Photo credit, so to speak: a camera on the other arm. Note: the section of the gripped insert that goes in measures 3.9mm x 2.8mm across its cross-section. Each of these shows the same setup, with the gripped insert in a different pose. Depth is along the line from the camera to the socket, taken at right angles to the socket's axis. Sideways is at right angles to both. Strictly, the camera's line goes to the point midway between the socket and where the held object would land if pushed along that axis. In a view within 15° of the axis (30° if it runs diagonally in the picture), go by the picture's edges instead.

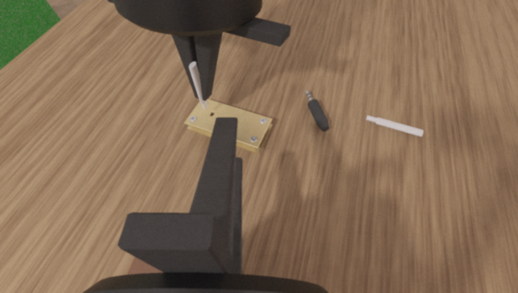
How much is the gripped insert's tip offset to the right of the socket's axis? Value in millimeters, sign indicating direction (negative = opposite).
-3.2
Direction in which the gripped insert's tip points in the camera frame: [0.01, 0.53, 0.85]
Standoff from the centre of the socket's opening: 10.3 mm

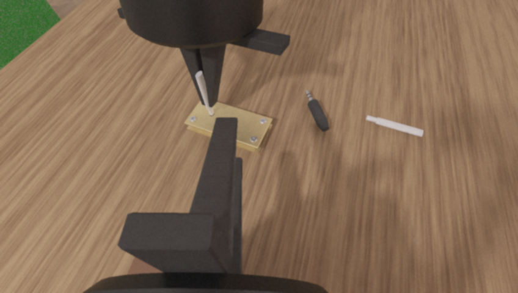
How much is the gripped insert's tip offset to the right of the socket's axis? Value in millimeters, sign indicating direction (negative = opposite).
0.0
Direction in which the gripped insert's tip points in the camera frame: [0.05, 0.54, 0.84]
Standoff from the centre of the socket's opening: 0.4 mm

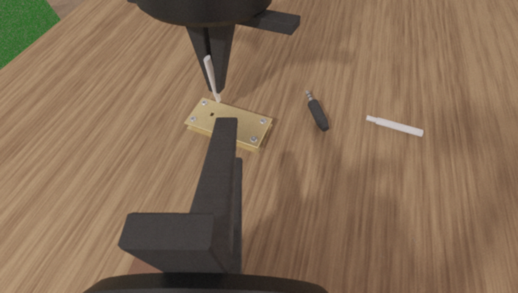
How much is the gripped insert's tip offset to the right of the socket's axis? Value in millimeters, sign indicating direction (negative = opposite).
+8.3
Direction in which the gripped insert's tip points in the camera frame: [0.05, 0.54, 0.84]
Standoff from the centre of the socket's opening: 6.6 mm
